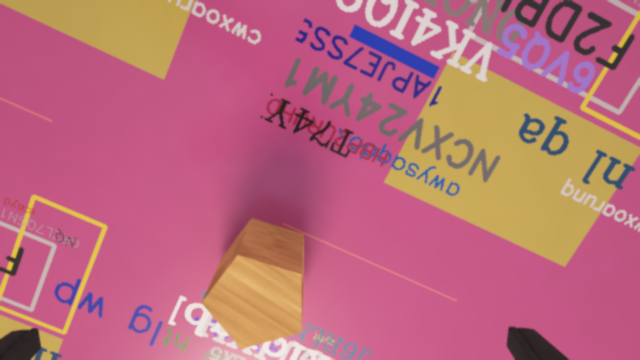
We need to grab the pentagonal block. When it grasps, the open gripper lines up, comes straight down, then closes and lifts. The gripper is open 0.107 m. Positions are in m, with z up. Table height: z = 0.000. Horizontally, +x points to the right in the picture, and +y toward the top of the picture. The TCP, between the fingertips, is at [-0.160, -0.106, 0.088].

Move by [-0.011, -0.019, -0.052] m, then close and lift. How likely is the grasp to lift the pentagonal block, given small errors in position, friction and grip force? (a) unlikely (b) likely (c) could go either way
c
